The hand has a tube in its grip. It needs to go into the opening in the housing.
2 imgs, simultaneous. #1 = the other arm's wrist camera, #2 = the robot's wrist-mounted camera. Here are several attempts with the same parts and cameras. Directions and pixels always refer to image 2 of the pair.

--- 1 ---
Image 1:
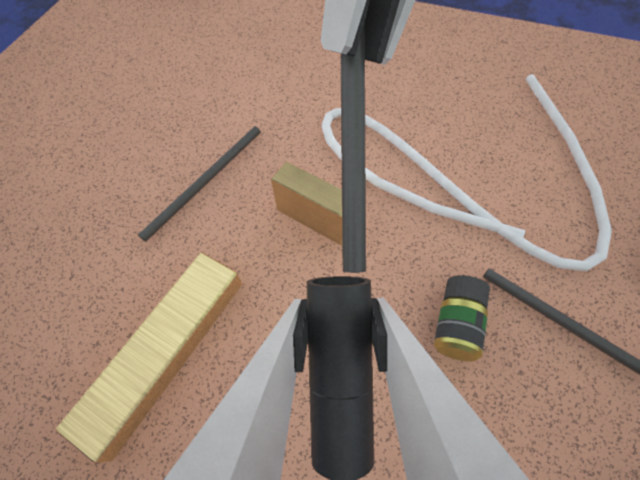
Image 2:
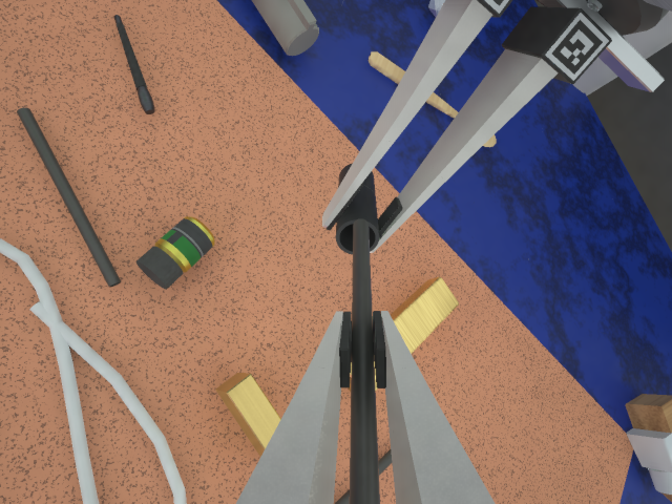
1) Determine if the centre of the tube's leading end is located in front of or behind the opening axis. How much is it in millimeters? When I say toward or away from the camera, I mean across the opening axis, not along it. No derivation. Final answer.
in front, 9.4 mm
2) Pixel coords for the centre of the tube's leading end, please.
(360, 225)

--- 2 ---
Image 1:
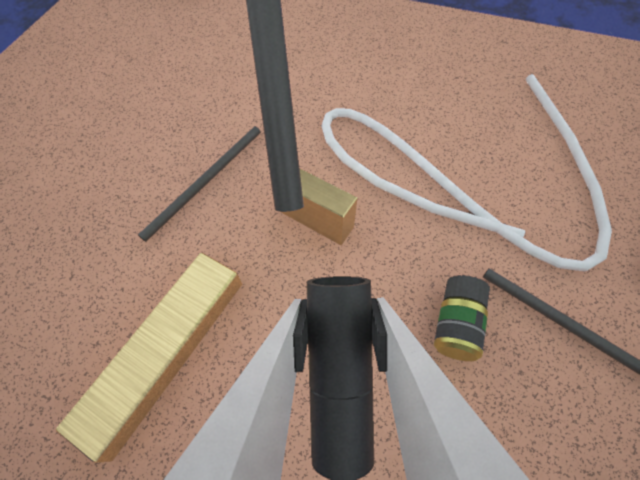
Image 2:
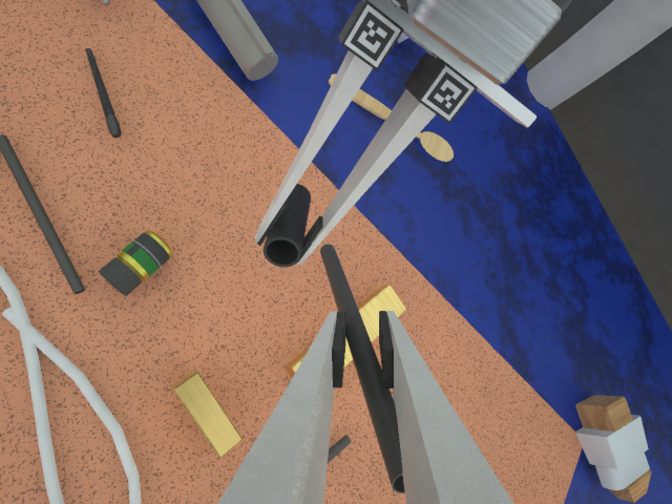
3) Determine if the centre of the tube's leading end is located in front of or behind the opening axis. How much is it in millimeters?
in front, 22.1 mm
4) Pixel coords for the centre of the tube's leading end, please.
(327, 250)

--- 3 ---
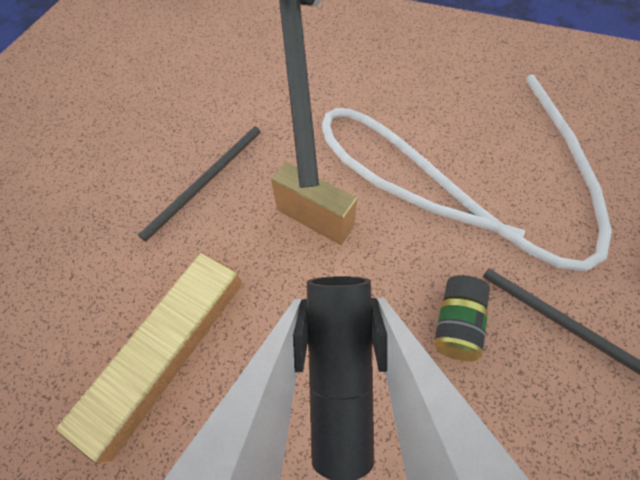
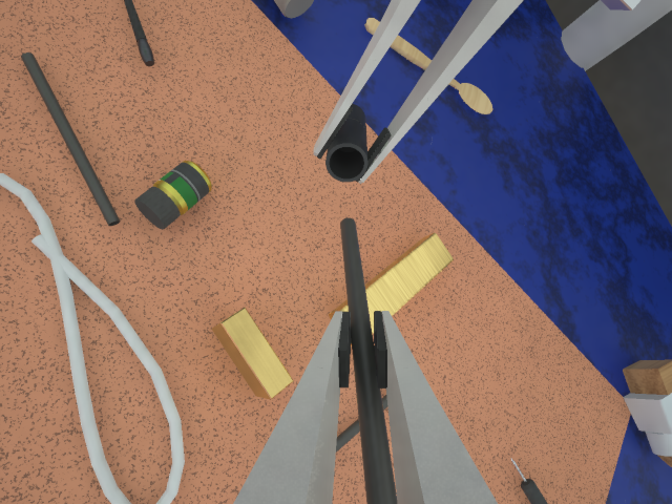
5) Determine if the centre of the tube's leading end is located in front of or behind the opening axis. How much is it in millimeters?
behind, 13.8 mm
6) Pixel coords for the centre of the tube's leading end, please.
(347, 224)
